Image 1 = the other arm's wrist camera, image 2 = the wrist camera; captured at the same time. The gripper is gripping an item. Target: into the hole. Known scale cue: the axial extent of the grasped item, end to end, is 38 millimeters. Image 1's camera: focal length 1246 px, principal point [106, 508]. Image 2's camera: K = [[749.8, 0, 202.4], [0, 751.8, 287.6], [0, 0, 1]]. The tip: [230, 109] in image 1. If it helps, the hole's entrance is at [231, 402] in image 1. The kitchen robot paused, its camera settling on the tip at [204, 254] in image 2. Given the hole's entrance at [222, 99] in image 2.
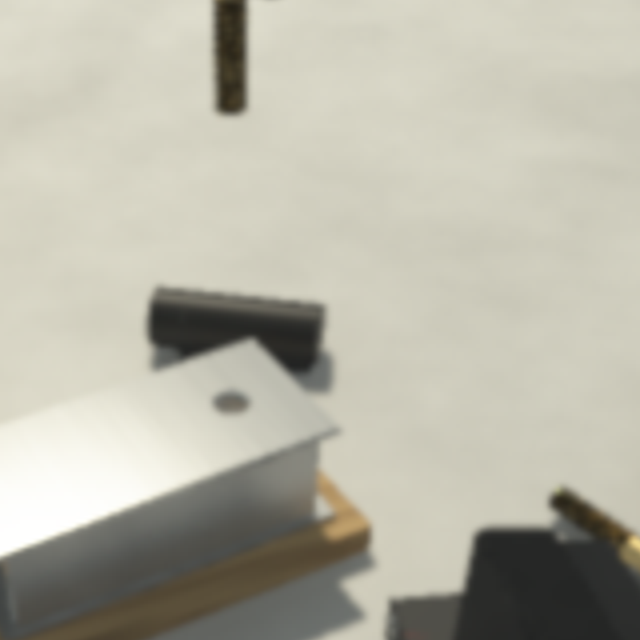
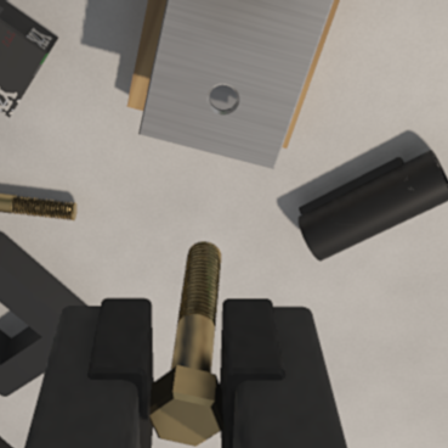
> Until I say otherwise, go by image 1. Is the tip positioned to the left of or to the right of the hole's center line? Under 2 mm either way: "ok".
ok

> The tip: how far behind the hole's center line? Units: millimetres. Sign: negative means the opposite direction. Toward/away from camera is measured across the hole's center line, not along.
0.0
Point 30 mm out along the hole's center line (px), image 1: [231, 274]
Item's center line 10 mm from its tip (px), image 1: [230, 50]
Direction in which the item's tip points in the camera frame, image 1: [0.07, 0.73, 0.68]
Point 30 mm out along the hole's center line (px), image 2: [215, 161]
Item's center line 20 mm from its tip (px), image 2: [195, 332]
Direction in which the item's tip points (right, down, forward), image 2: [0.07, -0.62, 0.78]
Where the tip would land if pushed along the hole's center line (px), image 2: [223, 99]
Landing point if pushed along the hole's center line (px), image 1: [231, 402]
